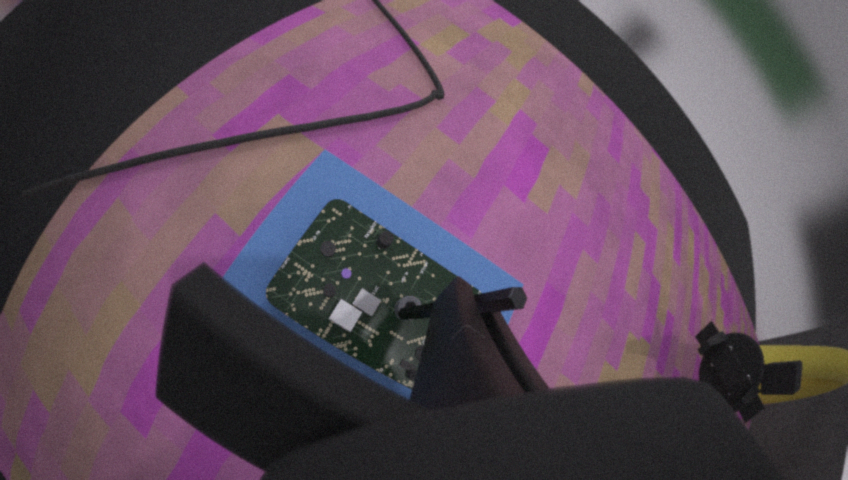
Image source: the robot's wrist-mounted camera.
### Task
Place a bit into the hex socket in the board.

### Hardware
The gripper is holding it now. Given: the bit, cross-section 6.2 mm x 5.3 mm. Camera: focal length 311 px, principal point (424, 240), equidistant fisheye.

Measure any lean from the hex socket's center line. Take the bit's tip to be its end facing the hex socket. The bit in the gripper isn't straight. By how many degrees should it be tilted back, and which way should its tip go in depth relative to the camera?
4°, tip away from the camera
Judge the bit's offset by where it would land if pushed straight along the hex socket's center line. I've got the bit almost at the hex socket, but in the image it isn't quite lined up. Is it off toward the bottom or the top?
bottom
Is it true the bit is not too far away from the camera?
Yes
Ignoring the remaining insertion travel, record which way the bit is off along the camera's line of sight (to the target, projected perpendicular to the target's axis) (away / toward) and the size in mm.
Toward, 4 mm
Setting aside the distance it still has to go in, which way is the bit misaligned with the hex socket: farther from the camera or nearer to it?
Nearer
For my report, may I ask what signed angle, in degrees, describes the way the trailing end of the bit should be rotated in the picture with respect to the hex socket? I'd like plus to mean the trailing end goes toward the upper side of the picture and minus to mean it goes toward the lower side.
+3°
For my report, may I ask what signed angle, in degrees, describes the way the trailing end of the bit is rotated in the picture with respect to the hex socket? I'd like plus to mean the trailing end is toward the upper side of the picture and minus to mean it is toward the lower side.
-3°
